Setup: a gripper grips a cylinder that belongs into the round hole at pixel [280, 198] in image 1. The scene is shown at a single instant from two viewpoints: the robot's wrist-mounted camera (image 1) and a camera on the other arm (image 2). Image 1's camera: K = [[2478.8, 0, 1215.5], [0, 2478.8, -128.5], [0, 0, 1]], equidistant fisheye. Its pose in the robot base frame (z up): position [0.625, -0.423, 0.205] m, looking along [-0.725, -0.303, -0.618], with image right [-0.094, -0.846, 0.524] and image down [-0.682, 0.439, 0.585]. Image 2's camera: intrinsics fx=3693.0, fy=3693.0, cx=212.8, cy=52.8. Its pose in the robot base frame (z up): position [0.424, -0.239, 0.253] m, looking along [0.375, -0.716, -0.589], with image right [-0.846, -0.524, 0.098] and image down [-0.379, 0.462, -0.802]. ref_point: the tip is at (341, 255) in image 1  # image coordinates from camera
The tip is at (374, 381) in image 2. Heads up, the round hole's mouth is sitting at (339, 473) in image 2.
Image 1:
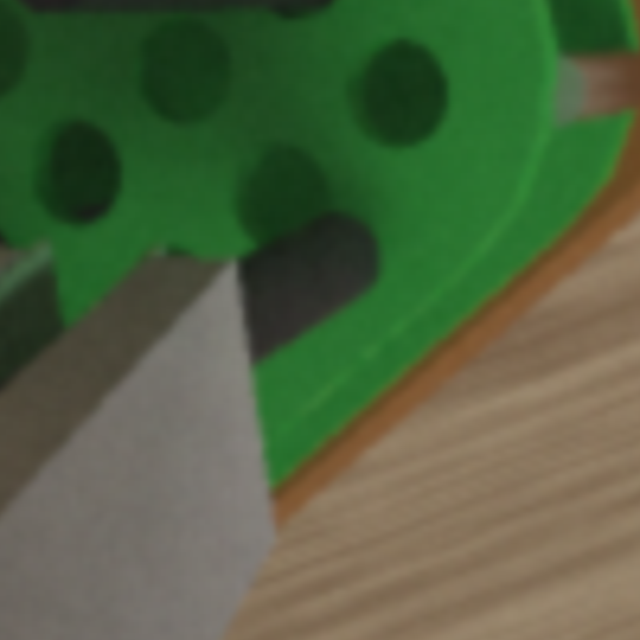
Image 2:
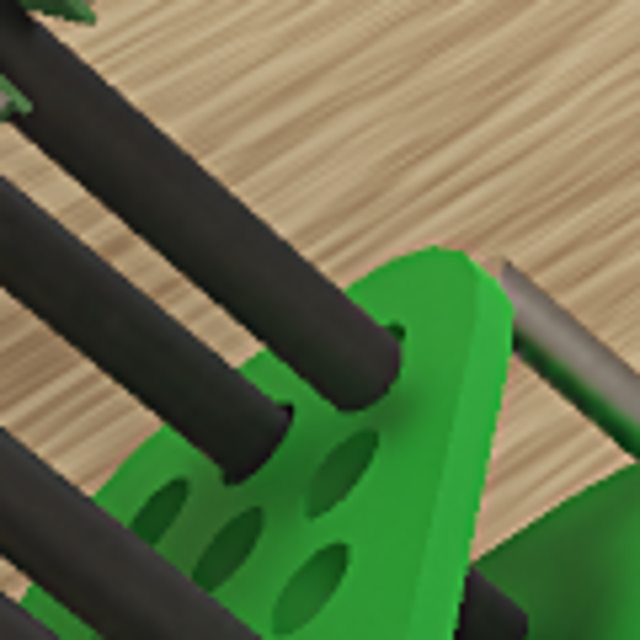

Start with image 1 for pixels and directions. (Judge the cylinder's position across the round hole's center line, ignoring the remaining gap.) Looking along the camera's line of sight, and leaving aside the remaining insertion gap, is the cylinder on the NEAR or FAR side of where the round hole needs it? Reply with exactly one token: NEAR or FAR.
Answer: NEAR

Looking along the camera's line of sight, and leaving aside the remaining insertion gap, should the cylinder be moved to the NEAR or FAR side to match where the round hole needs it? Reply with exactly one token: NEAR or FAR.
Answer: FAR

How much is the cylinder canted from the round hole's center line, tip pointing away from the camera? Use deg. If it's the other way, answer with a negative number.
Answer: -2

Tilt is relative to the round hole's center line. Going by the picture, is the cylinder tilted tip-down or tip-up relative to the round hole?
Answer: tip-up

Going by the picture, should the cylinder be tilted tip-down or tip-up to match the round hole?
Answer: tip-down

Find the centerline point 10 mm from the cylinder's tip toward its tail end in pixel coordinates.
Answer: (288, 286)

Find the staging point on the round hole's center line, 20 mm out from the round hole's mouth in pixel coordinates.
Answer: (163, 224)

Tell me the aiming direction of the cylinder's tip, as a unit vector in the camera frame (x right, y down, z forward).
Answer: [0.00, -0.05, 1.00]

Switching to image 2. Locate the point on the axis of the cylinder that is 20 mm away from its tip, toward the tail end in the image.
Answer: (164, 196)

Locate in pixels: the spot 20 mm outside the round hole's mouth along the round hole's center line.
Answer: (120, 291)

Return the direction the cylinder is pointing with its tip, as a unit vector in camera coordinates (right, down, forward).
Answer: [0.69, 0.63, 0.35]

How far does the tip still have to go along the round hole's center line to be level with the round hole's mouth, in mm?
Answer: 3.1 mm

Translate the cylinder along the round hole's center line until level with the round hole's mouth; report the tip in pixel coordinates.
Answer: (407, 409)

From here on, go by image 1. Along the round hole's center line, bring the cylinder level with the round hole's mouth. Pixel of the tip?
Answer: (357, 251)

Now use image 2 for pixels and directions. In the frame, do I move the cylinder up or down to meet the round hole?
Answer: down

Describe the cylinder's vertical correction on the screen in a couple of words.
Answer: Move it down
